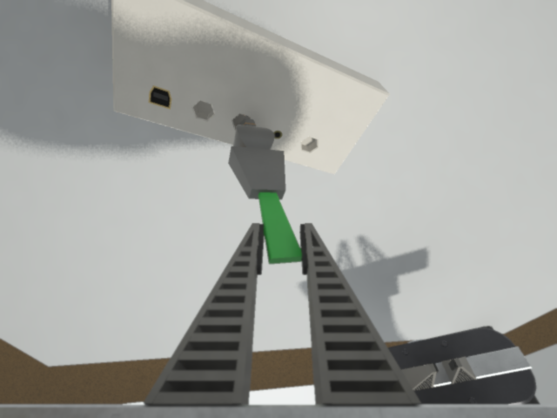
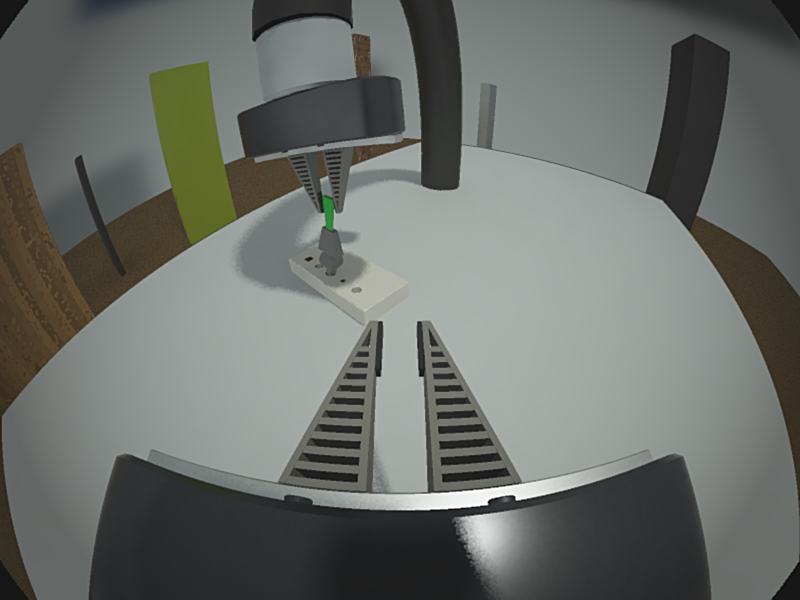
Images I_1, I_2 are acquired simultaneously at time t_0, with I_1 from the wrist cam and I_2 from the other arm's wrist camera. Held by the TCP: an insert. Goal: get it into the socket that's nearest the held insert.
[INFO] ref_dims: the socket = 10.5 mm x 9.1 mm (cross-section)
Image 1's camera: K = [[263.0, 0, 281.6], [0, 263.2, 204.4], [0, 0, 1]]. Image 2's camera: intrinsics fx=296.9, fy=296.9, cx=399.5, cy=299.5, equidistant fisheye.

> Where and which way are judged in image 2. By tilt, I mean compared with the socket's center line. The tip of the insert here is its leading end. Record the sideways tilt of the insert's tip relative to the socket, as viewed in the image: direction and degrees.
Left, 5°

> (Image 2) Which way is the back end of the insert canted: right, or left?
It's canted right.

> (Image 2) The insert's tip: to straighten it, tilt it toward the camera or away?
Toward, by 7°.

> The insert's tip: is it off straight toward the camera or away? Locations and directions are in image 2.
Away, by 7°.

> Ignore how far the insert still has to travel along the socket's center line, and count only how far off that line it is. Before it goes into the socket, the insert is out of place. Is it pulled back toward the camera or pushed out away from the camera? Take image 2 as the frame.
Pulled back

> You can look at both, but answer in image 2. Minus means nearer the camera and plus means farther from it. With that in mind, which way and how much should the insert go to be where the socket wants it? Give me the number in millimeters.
+2 mm
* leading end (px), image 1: (247, 126)
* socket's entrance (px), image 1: (242, 123)
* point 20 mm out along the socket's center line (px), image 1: (242, 144)
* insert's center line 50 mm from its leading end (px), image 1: (266, 191)
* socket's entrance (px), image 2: (330, 272)
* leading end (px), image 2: (331, 273)
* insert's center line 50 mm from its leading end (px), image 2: (329, 230)
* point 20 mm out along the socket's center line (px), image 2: (327, 255)
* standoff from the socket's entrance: 1 mm
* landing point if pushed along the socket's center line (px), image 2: (332, 273)
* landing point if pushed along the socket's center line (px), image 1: (247, 125)

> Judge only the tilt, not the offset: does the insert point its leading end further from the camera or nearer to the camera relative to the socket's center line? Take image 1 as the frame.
nearer

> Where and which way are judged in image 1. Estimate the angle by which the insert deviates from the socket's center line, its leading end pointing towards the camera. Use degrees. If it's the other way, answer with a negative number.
3
